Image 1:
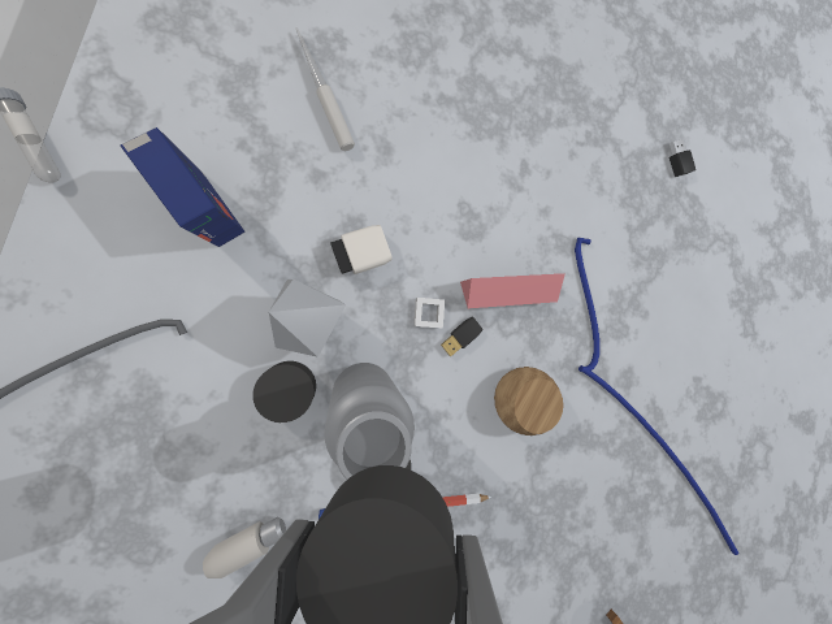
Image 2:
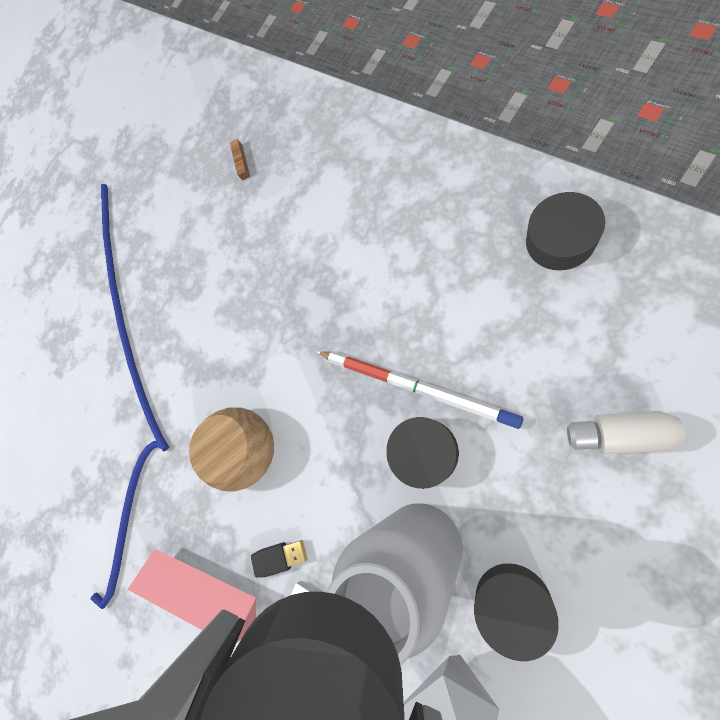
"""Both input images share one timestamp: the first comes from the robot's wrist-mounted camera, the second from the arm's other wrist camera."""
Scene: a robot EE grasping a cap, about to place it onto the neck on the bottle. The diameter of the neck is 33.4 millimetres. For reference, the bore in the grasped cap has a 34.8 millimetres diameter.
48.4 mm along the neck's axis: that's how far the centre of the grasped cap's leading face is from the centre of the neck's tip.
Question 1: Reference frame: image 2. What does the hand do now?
Tilt the cap's rear end 13.8° to the left and 6.9° toward the top of the picture, pivoting on its leading end. Move the cap 1.6 mm to the left and 4.2 mm toward the bottom of the picture. Then slide it straight on.
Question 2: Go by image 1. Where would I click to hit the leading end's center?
(387,532)
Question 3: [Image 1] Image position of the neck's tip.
(374,450)
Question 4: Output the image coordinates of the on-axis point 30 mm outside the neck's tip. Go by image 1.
(381,485)
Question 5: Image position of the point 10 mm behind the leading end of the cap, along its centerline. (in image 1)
(382,556)
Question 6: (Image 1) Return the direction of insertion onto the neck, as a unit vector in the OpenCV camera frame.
[-0.21, 0.05, 0.98]
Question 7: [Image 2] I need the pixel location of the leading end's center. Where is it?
(316,679)
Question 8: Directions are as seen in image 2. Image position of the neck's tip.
(369,617)
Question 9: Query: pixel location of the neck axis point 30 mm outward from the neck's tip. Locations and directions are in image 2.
(338,660)
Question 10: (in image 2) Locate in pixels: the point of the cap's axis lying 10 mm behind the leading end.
(309,712)
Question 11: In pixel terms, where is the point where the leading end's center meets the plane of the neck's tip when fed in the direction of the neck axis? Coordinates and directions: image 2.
(373,604)
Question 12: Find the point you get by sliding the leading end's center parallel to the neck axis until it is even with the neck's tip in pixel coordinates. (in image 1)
(374,460)
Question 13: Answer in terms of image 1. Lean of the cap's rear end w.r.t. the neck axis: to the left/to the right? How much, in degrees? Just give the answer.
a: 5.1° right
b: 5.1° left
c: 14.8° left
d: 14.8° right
c
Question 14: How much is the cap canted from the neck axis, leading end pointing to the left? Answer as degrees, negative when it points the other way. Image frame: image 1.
-14.8
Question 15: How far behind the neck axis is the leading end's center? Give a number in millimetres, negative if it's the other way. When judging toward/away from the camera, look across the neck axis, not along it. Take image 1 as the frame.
4.4
